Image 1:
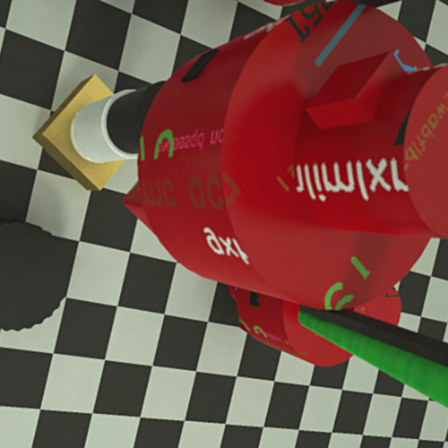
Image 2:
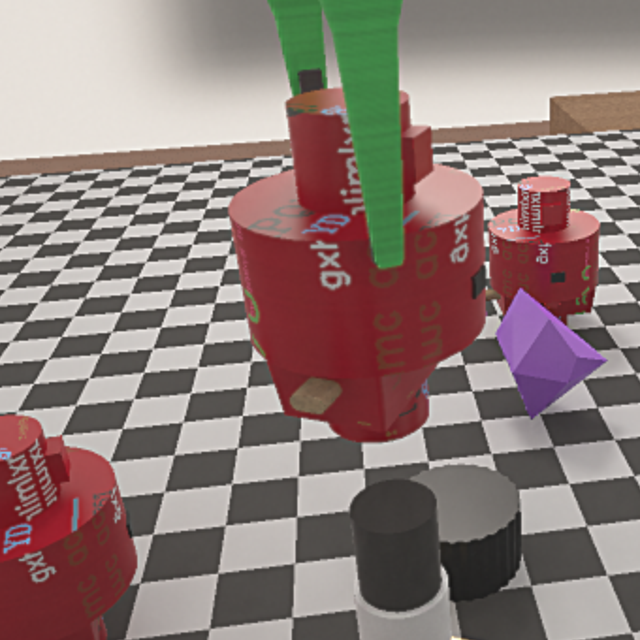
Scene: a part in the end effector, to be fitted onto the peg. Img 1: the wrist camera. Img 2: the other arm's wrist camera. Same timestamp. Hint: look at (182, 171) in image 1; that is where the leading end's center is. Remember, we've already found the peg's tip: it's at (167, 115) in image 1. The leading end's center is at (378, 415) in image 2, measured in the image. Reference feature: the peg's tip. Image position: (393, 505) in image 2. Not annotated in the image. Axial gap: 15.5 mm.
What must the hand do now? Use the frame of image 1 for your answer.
Shift the part 17.8 mm toward the top of the picture and 6.2 mm to the far side. Then slide it straight on.

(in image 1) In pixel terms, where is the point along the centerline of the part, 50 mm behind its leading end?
(308, 162)

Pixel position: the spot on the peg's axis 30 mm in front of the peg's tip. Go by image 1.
(222, 101)

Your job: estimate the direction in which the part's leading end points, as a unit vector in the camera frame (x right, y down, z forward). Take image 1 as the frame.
[-0.37, -0.09, 0.92]

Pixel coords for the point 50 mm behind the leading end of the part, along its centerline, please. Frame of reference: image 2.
(361, 236)

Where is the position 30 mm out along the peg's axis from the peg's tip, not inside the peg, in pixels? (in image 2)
(383, 403)

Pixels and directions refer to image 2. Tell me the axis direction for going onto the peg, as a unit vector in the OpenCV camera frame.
[0.04, 0.88, 0.47]

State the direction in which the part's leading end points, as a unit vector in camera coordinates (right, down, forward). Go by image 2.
[0.03, 0.88, 0.48]

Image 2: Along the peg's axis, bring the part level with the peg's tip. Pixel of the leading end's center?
(383, 463)

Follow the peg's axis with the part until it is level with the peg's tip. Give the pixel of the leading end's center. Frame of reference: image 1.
(157, 173)

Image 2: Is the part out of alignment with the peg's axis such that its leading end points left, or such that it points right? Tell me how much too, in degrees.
Left, 0.2°
